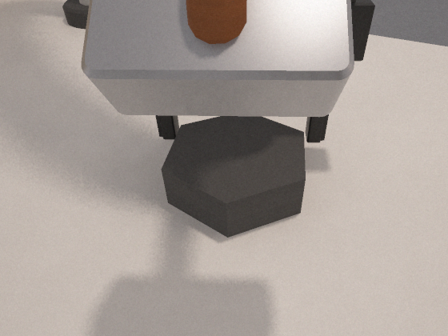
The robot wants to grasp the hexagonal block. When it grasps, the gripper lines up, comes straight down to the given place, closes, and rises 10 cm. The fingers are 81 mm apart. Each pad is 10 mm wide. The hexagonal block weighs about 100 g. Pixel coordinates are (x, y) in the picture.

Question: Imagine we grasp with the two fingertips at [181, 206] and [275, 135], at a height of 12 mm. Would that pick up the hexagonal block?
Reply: Yes
